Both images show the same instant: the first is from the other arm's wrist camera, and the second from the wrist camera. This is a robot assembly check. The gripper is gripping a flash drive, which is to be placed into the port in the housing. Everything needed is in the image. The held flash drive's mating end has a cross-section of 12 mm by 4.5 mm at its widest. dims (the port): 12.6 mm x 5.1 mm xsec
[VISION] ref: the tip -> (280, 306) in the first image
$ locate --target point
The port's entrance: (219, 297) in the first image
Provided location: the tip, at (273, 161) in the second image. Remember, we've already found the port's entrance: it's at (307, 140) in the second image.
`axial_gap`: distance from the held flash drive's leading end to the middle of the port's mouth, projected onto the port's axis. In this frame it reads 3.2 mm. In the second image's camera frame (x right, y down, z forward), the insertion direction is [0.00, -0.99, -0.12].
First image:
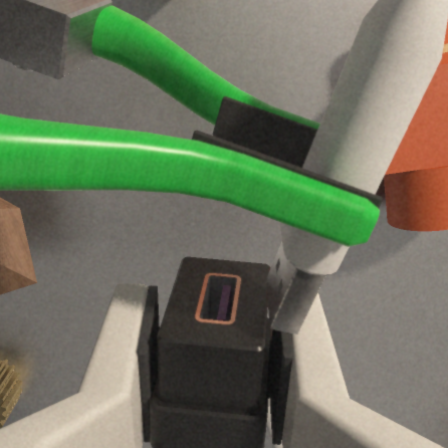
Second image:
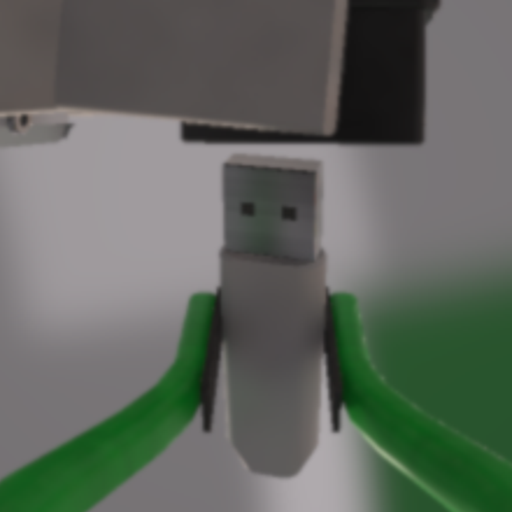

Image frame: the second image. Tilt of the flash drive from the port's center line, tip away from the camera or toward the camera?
toward
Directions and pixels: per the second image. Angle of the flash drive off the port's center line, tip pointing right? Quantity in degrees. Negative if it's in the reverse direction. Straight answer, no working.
0
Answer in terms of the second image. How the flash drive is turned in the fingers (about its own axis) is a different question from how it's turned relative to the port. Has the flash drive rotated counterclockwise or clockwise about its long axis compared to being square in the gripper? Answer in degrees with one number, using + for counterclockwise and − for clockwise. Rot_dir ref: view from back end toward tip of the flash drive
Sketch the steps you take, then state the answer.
Across its tip, its midline runs from (226, 157) to (321, 166)
Square in the fingers, that would run from (224, 161) to (321, 162)
So it's rolled about 14° counterclockwise
Answer: 14
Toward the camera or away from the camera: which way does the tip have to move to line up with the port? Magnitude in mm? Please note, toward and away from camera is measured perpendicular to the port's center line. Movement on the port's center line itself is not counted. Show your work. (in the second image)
The second image: tip at (273, 161), port at (307, 140)
The first image: tip at (280, 306), port at (219, 297)
Let g be the gap along the axis, d the offset away from the second image's camera, and s the offset to the right in the second image
s ≈ -3.9 mm
In the second image it looks 2.7 mm out along the axis: 1.0 g - 0.05 d = 2.7
In the first image it looks 9.8 mm across the axis (right is positive): 0.98 d + 0.21 s = 9.8
Solving: g = 3.2 mm, d = 10.8 mm
Answer: 10.8 mm toward
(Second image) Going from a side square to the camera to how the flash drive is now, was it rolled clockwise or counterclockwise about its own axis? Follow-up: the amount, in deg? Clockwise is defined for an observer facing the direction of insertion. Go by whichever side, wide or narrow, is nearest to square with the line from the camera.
15 degrees counterclockwise
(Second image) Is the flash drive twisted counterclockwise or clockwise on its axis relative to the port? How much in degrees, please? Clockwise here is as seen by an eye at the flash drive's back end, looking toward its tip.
7 degrees counterclockwise
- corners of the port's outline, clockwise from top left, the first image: (209, 275), (237, 277), (230, 322), (198, 319)
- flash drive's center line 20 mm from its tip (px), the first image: (327, 202)
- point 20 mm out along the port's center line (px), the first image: (223, 190)
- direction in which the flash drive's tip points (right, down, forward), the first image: [-0.29, 0.80, 0.52]
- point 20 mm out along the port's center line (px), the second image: (306, 319)
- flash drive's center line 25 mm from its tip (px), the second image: (272, 333)
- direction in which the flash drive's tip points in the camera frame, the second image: [0.00, -0.93, -0.36]
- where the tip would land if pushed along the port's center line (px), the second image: (273, 135)
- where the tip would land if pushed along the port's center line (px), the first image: (279, 322)
